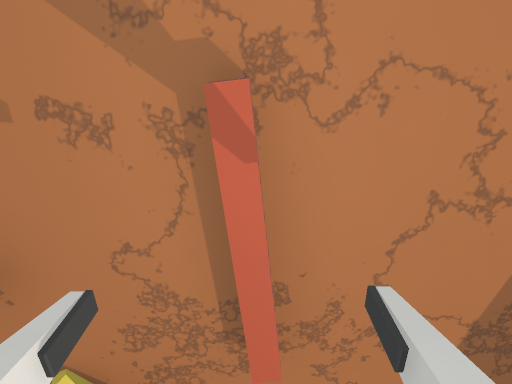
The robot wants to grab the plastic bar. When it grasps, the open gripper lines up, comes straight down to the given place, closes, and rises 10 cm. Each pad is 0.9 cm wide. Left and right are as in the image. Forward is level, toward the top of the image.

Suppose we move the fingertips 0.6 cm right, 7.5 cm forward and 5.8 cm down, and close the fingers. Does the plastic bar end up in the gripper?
No.

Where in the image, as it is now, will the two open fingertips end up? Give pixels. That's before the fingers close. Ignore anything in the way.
(142, 58) and (357, 54)

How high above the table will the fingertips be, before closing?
1.1 cm
